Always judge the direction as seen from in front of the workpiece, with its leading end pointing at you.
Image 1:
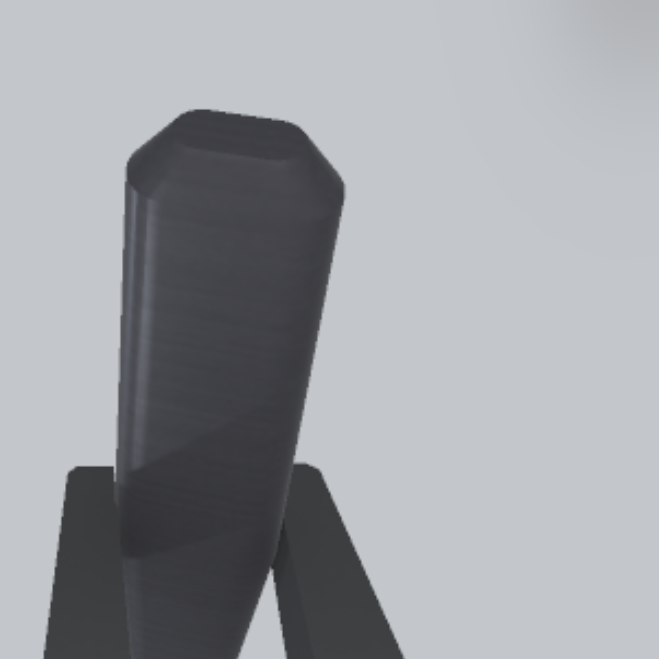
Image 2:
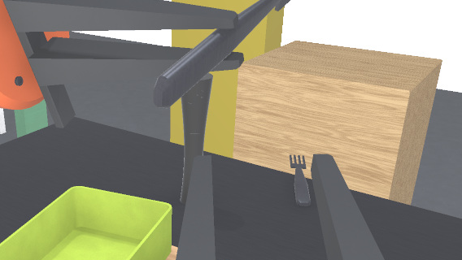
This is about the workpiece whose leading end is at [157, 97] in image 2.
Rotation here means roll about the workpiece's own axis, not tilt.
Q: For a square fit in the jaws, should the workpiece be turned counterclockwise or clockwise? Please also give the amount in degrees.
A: 17 degrees counterclockwise
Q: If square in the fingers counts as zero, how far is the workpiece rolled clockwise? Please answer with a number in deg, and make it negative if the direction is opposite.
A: +17
